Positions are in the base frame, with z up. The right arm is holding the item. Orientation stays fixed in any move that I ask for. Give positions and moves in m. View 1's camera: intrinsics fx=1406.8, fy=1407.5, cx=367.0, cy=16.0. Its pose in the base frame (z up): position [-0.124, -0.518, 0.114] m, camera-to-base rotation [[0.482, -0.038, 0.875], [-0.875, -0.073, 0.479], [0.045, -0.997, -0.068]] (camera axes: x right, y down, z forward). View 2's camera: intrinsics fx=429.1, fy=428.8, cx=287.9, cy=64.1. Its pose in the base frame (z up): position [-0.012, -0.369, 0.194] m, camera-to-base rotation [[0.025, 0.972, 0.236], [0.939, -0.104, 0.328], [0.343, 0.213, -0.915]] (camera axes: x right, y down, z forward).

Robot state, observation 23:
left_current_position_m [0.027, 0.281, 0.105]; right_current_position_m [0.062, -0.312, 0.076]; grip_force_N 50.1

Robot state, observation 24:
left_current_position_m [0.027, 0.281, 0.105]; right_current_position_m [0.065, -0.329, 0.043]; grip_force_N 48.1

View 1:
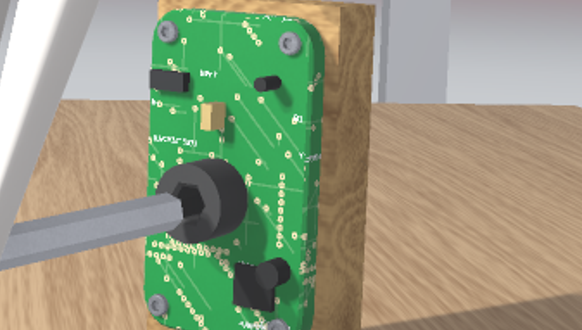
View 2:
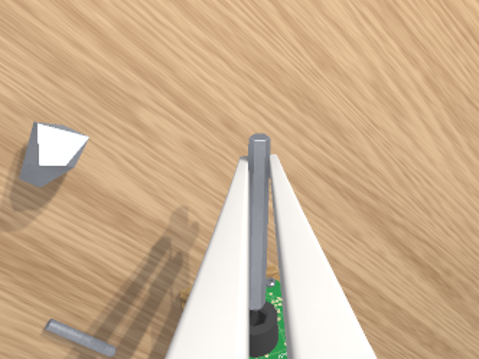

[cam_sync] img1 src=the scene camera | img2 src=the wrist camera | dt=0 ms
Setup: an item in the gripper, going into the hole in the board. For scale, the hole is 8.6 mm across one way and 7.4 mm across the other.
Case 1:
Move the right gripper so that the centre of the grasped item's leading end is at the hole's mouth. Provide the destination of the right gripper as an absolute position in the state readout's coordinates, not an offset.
[0.071, -0.329, 0.044]
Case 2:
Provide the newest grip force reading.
48.1 N
